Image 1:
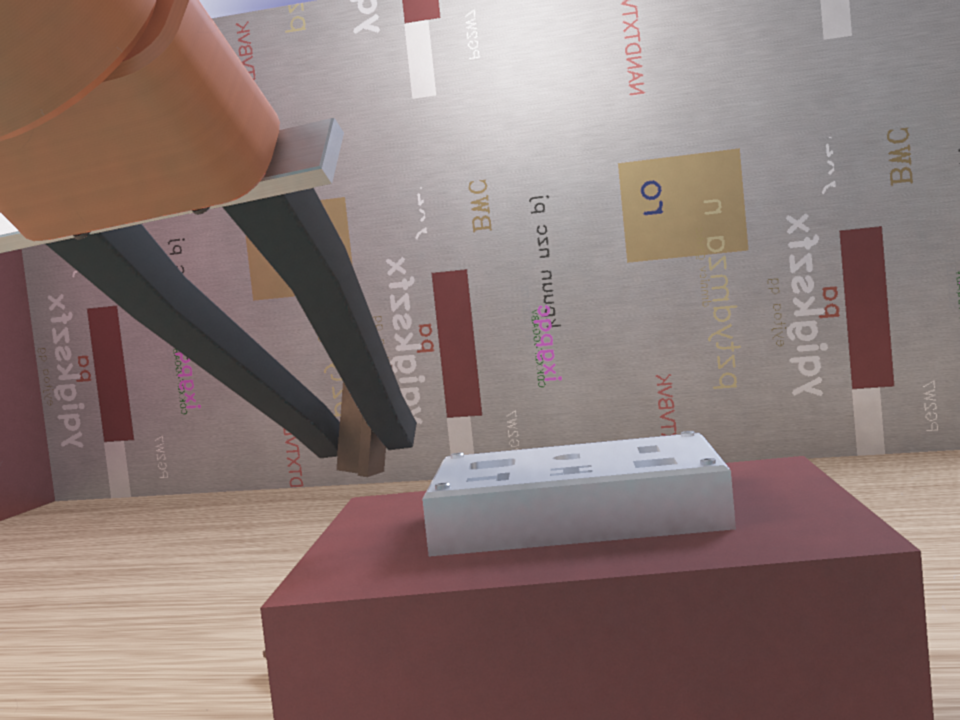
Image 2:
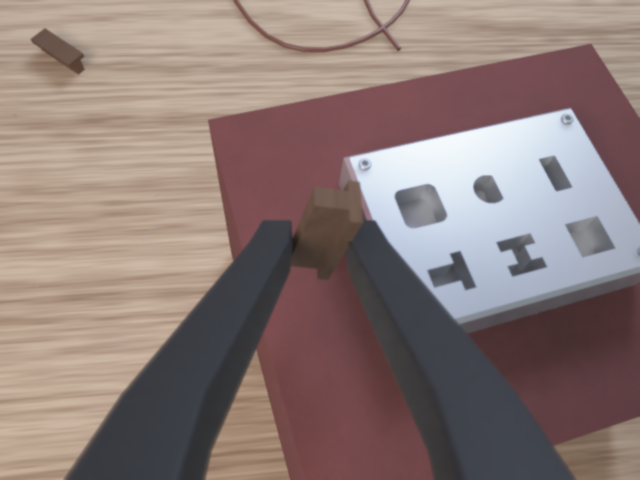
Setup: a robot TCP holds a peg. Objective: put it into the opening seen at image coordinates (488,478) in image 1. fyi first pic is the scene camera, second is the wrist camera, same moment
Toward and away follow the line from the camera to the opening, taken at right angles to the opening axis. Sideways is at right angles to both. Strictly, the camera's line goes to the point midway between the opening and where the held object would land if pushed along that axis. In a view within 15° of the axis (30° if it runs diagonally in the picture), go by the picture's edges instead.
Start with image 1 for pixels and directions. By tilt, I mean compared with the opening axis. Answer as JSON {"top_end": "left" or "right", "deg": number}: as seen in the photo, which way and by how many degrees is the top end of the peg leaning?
{"top_end": "right", "deg": 11}
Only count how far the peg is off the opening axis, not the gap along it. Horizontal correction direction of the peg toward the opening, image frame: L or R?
R
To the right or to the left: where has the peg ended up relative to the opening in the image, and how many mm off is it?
To the left, 39 mm
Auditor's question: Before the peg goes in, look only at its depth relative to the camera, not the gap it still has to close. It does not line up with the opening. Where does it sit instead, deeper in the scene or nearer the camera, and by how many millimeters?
Deeper in the scene, 20 mm
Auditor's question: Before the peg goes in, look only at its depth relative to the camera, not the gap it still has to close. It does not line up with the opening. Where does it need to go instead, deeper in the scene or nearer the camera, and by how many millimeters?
Nearer the camera, 20 mm
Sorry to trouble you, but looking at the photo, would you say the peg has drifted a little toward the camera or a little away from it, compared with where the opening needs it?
away
